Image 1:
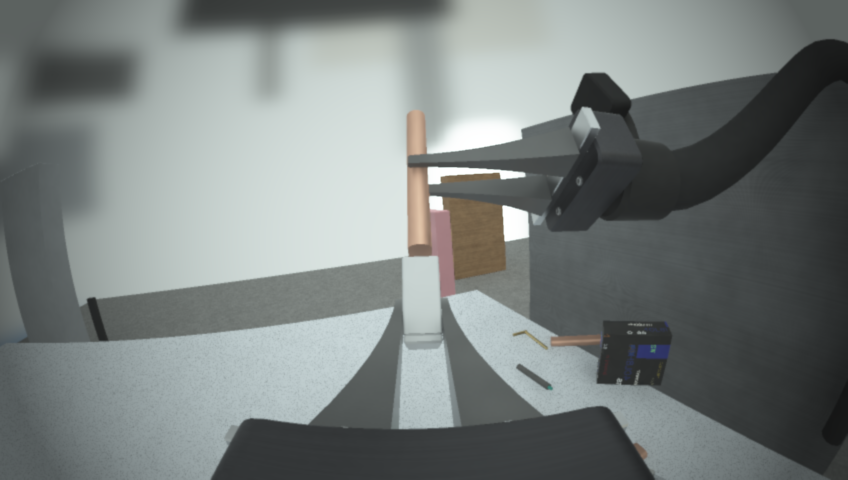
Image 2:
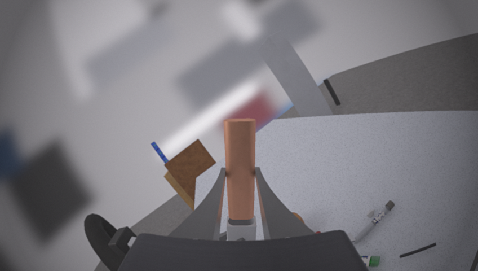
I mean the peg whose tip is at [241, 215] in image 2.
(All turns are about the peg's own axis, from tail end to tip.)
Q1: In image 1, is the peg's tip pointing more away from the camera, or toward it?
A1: Toward
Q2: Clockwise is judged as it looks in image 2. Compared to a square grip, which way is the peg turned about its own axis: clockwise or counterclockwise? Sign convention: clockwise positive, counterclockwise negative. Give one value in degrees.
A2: 0
